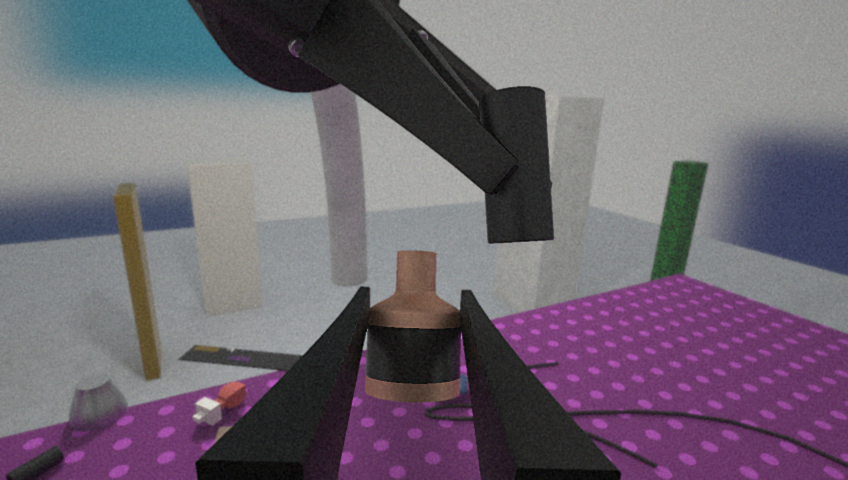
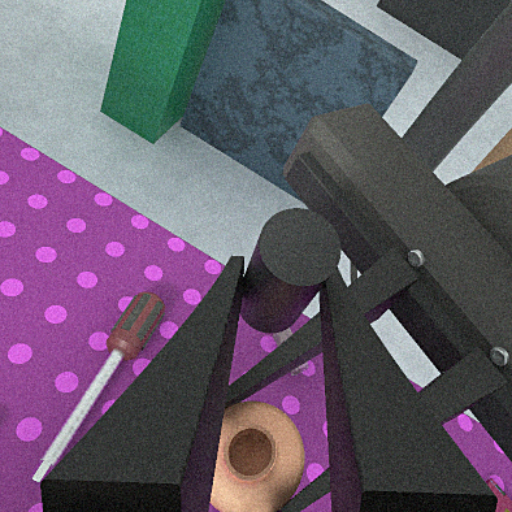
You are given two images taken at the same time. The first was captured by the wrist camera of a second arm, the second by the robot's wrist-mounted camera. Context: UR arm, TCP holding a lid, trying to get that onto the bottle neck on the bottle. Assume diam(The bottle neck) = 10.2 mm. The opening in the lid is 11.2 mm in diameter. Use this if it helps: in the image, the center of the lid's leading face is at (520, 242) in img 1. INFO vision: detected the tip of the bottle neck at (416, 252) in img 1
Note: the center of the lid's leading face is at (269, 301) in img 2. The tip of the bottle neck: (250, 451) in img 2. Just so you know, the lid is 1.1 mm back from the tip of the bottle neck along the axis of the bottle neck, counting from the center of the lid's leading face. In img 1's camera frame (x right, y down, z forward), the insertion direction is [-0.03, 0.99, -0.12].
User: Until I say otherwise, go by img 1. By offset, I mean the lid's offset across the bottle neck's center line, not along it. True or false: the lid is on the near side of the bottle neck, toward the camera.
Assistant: True
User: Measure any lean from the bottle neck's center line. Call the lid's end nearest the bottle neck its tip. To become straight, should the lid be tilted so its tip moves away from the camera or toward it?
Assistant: It should be tilted so its tip moves toward the camera.
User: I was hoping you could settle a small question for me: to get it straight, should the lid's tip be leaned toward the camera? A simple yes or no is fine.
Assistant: Yes
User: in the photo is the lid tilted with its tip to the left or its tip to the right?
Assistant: right
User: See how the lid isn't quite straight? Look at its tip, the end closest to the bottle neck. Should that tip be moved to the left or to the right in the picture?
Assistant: Left
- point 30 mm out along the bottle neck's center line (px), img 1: (420, 138)
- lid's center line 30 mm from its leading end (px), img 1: (511, 102)
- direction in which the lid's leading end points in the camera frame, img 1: [0.06, 1.00, -0.01]
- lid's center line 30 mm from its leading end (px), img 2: (299, 248)
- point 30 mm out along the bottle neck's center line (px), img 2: (249, 433)
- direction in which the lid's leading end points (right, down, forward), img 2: [-0.22, 0.45, 0.87]
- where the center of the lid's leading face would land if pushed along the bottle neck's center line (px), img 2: (269, 302)
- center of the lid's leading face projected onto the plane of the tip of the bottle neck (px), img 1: (520, 247)
